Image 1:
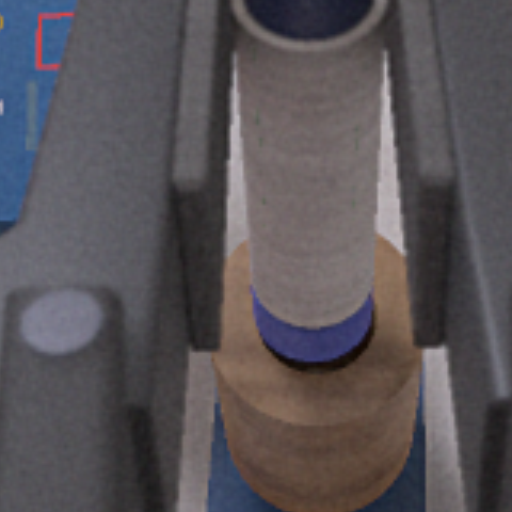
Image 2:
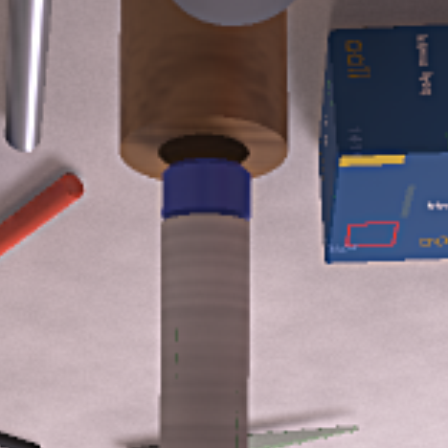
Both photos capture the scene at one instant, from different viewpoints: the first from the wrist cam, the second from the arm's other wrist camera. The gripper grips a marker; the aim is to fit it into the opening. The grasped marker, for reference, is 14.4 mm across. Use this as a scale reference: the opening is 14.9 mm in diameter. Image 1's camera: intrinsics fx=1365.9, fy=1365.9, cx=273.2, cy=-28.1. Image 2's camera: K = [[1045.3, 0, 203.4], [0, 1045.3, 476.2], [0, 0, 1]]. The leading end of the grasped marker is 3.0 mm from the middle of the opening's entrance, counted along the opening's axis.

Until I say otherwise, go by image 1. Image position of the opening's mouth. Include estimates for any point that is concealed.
[316, 315]
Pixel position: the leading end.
[312, 311]
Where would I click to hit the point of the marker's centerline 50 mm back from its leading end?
[309, 40]
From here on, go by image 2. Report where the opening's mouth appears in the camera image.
[203, 153]
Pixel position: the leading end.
[206, 169]
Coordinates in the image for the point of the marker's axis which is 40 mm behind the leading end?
[204, 417]
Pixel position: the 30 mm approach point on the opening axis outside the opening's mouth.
[203, 334]
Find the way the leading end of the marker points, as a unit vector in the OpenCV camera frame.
[0.01, -1.00, -0.02]
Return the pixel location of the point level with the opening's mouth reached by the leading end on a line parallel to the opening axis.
[206, 151]
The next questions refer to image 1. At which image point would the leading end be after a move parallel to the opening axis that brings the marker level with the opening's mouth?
[312, 321]
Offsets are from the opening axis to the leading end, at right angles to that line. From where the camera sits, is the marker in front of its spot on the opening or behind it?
in front
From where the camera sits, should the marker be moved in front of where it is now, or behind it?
behind
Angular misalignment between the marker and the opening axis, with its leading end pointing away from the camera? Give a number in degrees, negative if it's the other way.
-7
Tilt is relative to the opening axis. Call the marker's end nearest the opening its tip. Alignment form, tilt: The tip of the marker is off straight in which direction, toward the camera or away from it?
The tip is off straight by 7° toward the camera.
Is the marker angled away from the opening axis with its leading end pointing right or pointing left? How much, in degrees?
left, 1°
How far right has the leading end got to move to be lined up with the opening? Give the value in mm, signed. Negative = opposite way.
0
